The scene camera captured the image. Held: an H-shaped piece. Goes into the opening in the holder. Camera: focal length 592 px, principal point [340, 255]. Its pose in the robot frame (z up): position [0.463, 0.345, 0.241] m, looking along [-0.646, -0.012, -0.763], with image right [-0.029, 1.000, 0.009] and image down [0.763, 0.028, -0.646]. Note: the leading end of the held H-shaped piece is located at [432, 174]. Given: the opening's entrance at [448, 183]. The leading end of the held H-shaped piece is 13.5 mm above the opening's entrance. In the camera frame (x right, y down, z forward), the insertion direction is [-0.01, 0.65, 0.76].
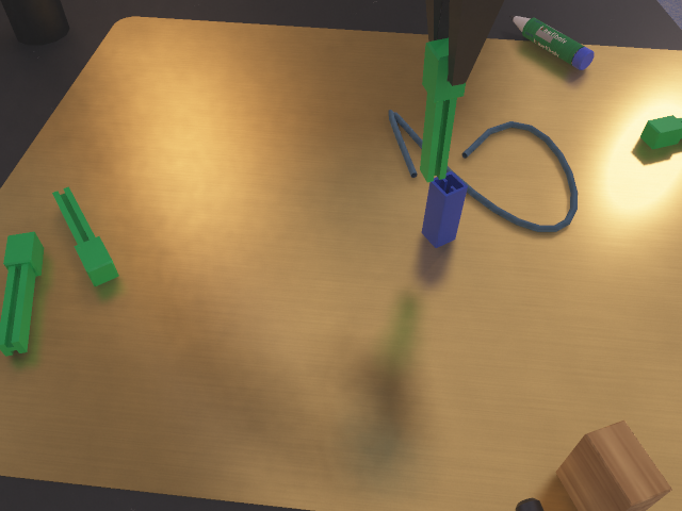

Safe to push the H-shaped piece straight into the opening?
No. Tilt the H-shaped piece's upper end 2° away from the camera, pivoting on its tip. Turn it 13° counterclockwise, as seen from its upper end. Shift the H-shaped piece 10.0 mm right and 9.6 mm away from the camera. Then slide it straight in.
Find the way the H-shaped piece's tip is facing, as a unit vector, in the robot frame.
[-0.03, 0.04, -1.00]
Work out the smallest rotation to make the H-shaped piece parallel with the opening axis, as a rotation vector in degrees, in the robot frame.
[-2, -2, 0]
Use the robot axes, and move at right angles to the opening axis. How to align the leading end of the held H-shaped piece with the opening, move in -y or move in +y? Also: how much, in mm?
11.7 mm +y
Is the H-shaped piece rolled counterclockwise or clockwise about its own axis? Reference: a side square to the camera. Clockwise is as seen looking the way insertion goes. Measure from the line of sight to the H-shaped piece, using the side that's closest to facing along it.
Counterclockwise
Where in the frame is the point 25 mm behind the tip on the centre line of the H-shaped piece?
[436, 138]
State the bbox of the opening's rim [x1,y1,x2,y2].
[435, 173, 462, 193]
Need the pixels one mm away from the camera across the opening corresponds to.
1.2
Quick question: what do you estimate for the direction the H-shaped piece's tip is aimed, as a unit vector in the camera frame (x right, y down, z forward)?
[0.03, 0.62, 0.78]
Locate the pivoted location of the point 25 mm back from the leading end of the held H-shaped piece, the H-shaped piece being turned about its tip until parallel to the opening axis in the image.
[438, 138]
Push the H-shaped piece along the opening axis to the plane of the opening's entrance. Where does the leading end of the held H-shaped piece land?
[429, 191]
